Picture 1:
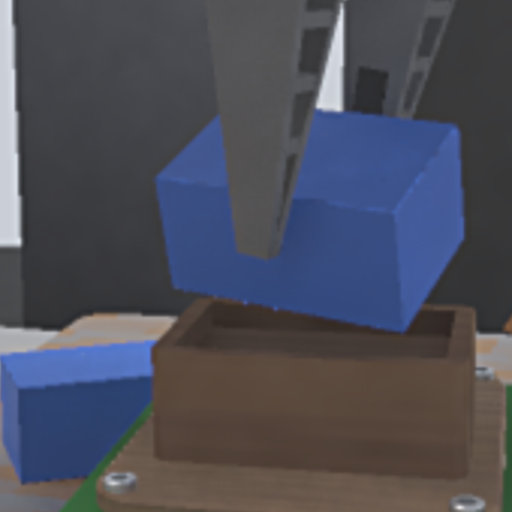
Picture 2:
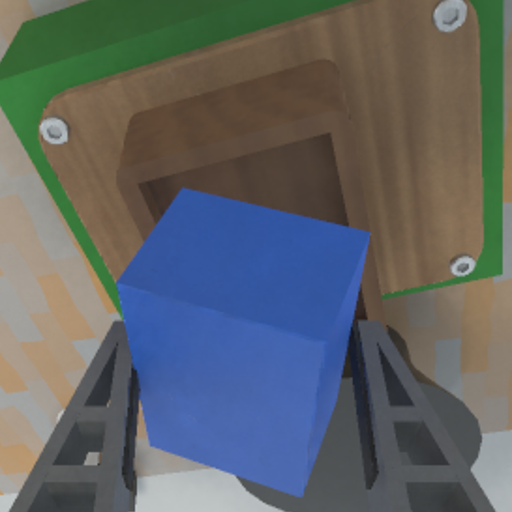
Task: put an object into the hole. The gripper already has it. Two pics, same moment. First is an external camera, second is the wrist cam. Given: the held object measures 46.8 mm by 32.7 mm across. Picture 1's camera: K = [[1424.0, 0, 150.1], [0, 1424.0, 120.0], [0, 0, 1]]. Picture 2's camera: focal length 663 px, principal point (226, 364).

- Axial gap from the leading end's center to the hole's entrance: 12.6 mm
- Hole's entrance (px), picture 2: (265, 264)
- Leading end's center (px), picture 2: (268, 305)
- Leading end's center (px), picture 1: (319, 263)
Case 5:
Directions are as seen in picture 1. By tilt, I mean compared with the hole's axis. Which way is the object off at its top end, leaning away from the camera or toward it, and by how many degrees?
Toward the camera, 21°
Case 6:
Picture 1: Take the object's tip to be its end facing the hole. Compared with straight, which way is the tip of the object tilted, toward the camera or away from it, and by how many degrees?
Away from the camera, 21°
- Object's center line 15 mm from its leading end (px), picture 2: (241, 362)
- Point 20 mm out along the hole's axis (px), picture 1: (318, 226)
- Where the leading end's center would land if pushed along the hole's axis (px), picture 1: (319, 327)
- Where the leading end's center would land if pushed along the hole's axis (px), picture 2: (266, 264)
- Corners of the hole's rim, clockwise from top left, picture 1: (212, 301), (456, 310), (446, 358), (171, 346)
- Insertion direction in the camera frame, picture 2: [0.01, -0.74, 0.68]
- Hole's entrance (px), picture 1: (319, 327)
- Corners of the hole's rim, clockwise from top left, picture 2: (137, 183), (330, 132), (369, 330), (217, 360)
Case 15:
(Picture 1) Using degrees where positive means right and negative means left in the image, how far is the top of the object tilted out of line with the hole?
-5°
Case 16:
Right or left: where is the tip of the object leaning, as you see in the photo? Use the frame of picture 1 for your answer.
right
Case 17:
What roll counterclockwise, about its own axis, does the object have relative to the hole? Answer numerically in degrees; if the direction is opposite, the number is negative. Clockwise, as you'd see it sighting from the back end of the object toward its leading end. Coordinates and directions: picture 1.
-17
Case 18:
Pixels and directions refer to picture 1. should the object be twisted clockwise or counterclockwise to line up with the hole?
counterclockwise
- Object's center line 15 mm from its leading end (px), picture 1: (311, 196)
